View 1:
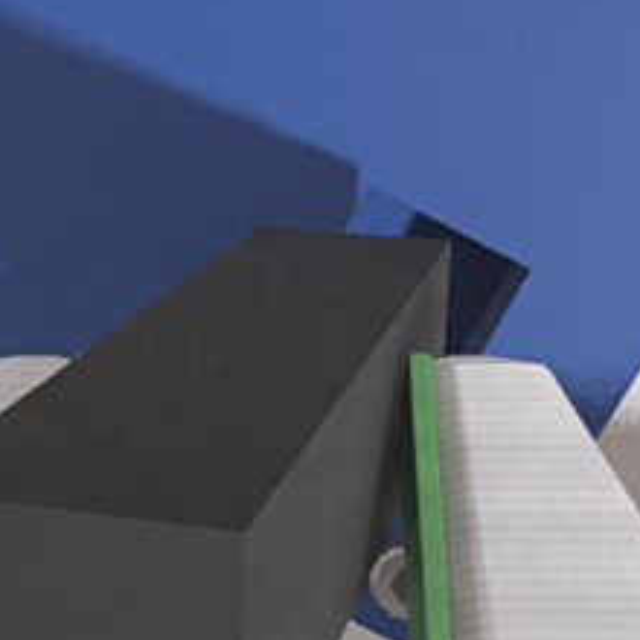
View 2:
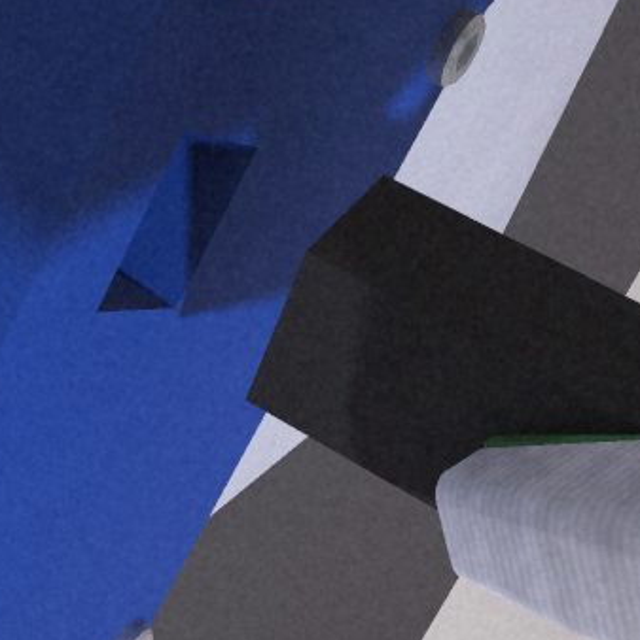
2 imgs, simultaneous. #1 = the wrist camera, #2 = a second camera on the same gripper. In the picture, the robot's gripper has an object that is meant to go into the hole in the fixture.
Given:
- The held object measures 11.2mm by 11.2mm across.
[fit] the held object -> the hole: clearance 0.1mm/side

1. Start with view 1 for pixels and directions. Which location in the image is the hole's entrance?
(406, 305)

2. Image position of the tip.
(349, 328)

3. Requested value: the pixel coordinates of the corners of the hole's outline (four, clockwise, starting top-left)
(368, 184), (531, 269), (443, 419), (288, 339)

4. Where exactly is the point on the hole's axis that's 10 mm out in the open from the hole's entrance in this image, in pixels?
(393, 354)

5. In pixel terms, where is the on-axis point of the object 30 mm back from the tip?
(194, 520)

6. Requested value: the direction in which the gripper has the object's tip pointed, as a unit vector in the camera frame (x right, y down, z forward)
[0.26, -0.34, 0.90]

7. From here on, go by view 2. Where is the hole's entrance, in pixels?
(179, 226)

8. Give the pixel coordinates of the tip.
(314, 287)

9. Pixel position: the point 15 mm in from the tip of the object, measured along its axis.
(548, 412)

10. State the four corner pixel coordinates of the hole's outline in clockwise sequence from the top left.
(184, 131), (257, 147), (175, 308), (96, 312)

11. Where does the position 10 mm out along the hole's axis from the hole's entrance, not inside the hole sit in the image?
(321, 307)

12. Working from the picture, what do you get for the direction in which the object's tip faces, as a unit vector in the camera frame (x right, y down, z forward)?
[-0.81, -0.50, 0.30]

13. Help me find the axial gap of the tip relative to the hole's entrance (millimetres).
8.3 mm

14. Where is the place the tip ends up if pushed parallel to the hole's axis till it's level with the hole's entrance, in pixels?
(201, 222)

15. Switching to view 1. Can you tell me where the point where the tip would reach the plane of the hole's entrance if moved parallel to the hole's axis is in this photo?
(364, 289)

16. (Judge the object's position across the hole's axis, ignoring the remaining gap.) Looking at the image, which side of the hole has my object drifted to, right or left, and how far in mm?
Left, 2.9 mm

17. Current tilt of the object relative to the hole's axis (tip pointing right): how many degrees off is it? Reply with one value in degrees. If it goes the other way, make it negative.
6

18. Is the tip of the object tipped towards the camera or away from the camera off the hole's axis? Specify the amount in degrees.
Away, 1°

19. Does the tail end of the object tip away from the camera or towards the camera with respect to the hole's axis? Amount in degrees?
Towards, 1°

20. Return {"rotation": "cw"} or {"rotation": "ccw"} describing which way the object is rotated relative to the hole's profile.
{"rotation": "ccw"}

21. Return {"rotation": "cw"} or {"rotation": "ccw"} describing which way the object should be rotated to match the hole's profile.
{"rotation": "cw"}
